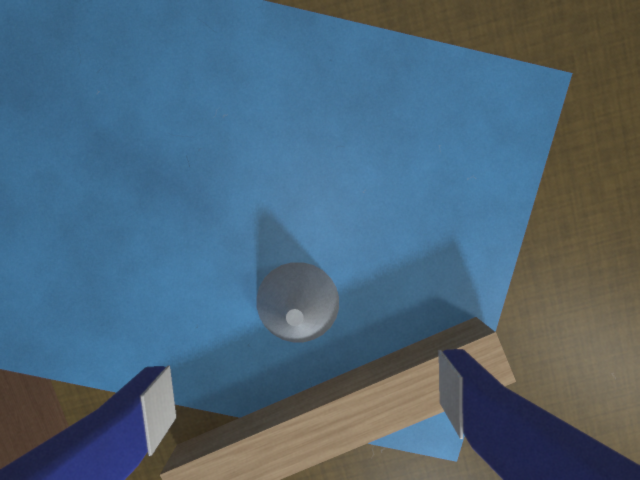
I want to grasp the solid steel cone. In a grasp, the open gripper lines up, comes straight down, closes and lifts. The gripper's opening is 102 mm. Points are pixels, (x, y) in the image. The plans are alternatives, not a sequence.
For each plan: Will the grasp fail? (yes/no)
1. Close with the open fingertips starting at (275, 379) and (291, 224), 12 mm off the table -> yes
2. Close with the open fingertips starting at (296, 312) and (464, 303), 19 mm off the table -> yes
